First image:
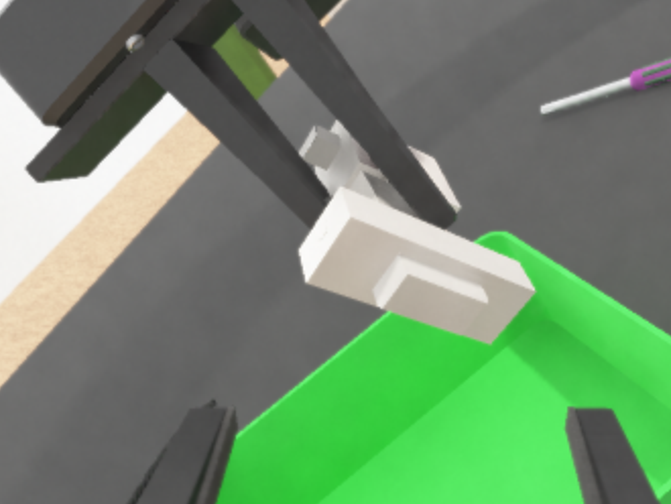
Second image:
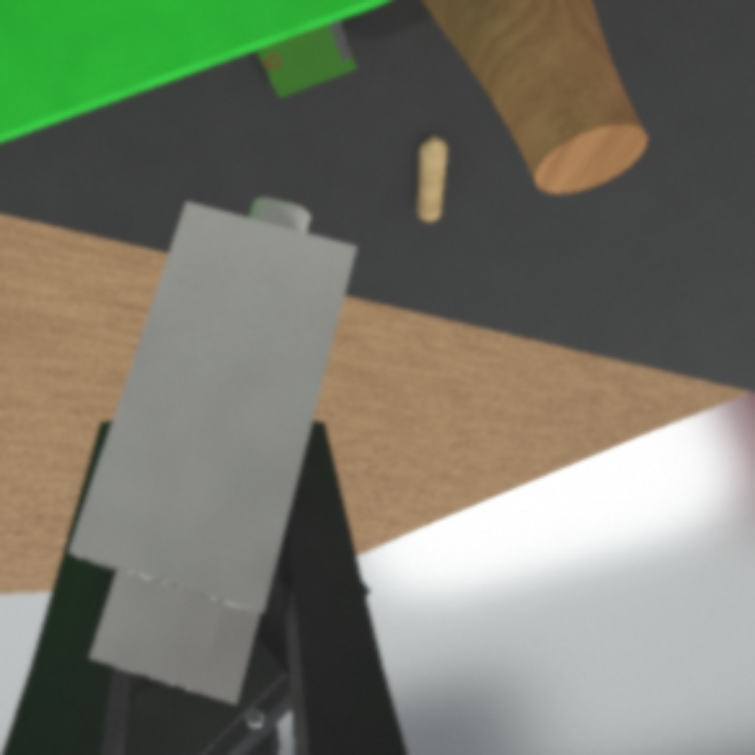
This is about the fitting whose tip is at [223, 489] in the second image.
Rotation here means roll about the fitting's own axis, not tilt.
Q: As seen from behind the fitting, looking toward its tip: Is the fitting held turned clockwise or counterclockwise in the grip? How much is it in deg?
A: Clockwise, 16°
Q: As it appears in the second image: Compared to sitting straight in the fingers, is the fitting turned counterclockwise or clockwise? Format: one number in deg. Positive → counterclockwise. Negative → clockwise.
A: -16
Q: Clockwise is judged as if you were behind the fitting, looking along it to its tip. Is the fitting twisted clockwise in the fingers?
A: Yes
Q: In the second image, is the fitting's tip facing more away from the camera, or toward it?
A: Away
